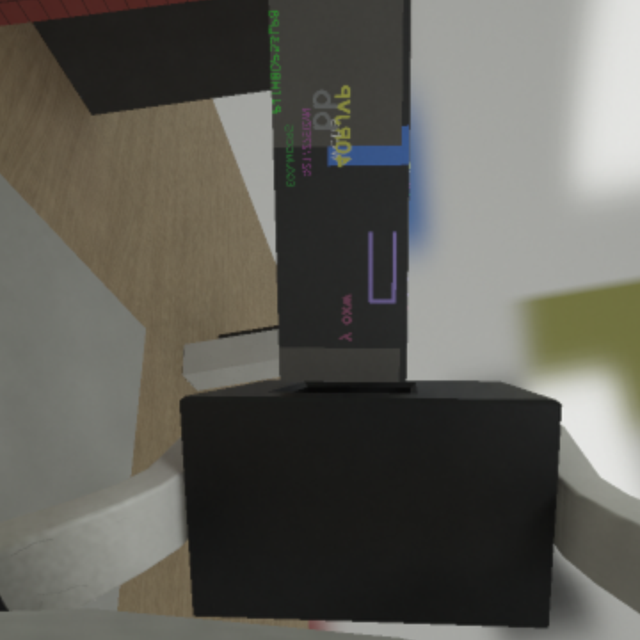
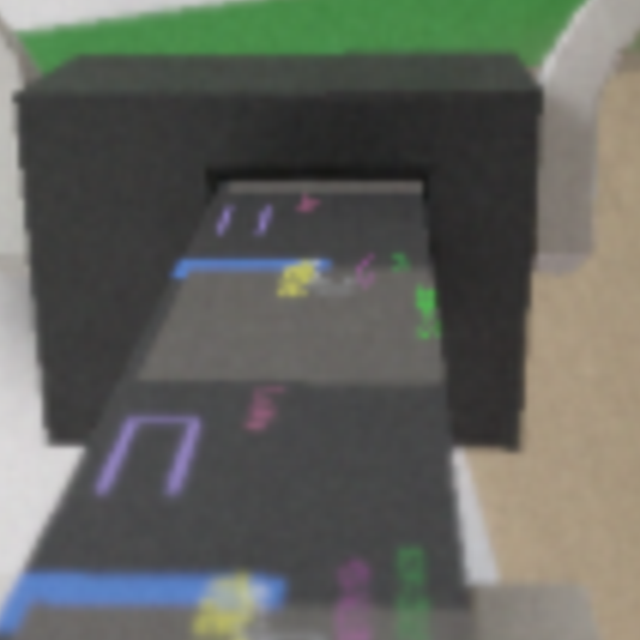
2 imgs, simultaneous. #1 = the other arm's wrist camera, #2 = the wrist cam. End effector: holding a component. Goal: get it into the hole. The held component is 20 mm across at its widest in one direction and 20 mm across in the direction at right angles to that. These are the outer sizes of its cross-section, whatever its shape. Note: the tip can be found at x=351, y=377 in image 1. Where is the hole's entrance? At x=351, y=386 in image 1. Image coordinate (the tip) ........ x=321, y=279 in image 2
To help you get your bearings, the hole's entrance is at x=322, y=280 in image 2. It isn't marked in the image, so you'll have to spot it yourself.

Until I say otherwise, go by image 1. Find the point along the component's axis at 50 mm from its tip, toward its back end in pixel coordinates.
x=349, y=74
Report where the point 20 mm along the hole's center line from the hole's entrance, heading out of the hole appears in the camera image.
x=351, y=273
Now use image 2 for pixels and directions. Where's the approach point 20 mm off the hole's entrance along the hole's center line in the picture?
x=314, y=338
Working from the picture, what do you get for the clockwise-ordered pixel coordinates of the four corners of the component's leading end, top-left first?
x=222, y=181, x=421, y=181, x=416, y=372, x=228, y=370
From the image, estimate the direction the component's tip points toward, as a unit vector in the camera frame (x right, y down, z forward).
[0.06, -0.43, 0.90]
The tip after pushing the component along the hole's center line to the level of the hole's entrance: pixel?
x=322, y=274
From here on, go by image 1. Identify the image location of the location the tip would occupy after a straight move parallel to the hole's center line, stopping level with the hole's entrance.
x=351, y=386
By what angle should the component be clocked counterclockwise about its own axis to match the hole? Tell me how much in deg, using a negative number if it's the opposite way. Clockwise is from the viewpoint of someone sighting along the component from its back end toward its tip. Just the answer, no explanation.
0
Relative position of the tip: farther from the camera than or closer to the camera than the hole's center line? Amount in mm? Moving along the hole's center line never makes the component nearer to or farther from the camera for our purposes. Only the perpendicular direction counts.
Closer, 0.6 mm
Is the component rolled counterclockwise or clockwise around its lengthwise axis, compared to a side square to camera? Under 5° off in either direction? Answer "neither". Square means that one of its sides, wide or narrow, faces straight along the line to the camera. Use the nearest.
Clockwise
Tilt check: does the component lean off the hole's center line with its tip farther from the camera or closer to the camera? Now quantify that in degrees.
0°
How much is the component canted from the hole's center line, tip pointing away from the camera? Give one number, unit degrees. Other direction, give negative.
0
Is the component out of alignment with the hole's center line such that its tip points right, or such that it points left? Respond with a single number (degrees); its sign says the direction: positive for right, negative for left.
0
